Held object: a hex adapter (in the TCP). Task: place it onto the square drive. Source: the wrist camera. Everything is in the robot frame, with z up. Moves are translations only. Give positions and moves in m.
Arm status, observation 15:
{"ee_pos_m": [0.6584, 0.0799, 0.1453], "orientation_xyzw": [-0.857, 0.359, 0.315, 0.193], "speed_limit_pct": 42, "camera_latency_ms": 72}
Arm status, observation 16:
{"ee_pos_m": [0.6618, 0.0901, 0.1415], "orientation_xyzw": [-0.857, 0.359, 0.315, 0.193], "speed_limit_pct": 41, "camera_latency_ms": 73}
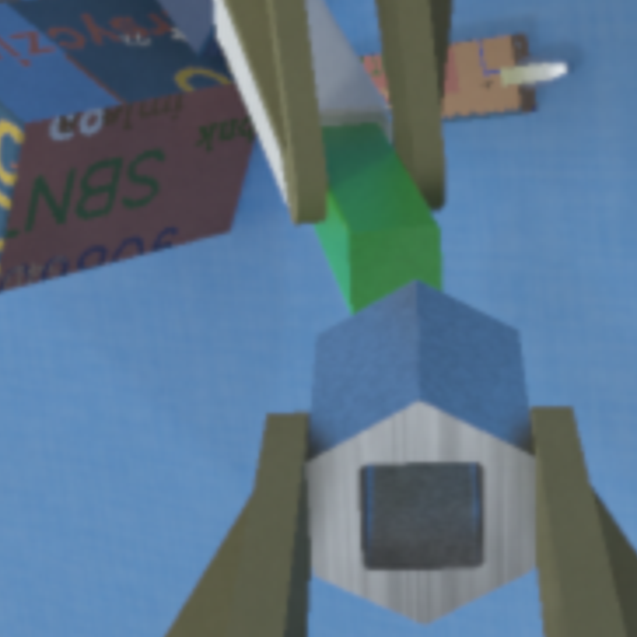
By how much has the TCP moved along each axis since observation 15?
[0.0034, 0.0102, -0.0038]
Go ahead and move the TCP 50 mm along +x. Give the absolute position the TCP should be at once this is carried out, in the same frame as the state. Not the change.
[0.7118, 0.0901, 0.1415]
